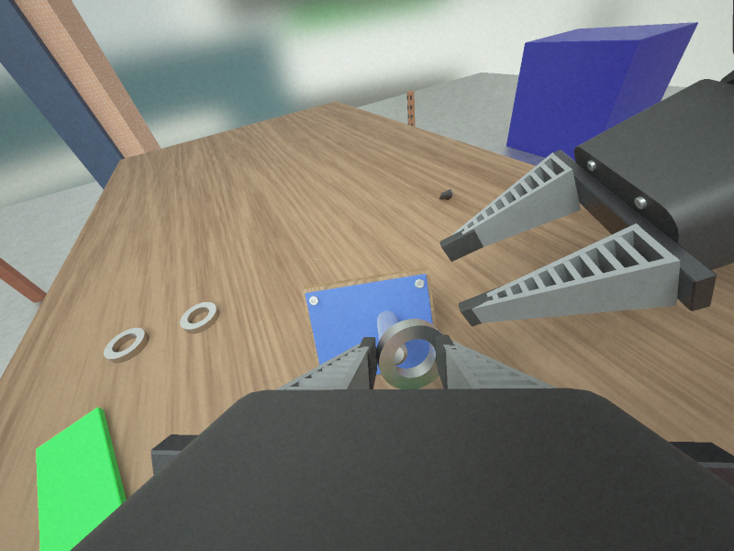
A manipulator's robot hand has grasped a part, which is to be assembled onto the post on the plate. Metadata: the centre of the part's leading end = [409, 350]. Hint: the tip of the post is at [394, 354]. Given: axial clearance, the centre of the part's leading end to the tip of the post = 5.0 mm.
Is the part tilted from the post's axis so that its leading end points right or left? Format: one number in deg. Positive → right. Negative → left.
-8

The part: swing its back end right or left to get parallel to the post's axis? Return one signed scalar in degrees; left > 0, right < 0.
8

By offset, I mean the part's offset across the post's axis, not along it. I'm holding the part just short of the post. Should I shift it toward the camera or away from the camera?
I should shift it away from the camera.

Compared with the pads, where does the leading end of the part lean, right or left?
Left

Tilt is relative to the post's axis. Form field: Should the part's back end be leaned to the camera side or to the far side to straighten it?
The back end should be leaned 11° to the camera side.

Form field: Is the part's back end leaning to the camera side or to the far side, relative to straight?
The back end leans 11° to the far side.

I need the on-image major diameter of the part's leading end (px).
70 px

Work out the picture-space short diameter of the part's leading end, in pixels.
58 px

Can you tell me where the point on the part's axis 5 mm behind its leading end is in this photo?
[413, 356]

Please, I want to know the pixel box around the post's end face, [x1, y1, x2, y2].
[384, 345, 403, 363]

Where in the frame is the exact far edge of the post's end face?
[396, 363]

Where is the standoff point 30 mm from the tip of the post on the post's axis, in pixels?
[400, 387]

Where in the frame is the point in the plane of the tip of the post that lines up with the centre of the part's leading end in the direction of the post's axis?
[408, 346]

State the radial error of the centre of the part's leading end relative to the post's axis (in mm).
8.2 mm
